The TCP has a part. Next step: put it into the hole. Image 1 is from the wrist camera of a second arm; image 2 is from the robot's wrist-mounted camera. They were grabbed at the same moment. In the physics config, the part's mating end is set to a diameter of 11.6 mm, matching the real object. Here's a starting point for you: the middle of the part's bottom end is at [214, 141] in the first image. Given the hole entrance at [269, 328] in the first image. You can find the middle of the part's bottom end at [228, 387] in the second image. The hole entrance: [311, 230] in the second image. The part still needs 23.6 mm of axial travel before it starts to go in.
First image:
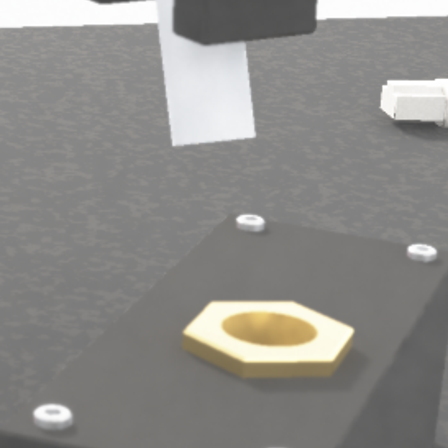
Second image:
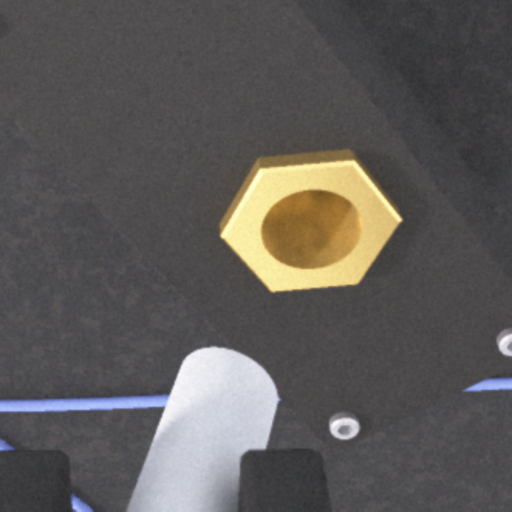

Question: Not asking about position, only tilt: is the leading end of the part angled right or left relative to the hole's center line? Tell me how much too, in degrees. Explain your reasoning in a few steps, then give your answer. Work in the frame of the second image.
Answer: Leading end at [228, 387]
10 mm back along its center line: [204, 461]
If it were straight, that would be at [235, 466]
The difference has a component of 29.9 px left
At about 9.39 px/mm, that's 29.9 / 9.39 = 3.2 mm
Its rear end leans asin(3.2 / 10) = 19° that way, so its leading end points right
Final answer: Right, 19°
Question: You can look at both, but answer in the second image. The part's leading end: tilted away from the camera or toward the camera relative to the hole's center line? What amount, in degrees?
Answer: Away, 4°
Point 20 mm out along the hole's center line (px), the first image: [281, 191]
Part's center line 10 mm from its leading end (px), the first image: [205, 68]
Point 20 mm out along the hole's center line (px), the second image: [337, 348]
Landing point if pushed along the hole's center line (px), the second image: [215, 242]
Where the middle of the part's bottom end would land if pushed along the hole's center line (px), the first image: [202, 300]
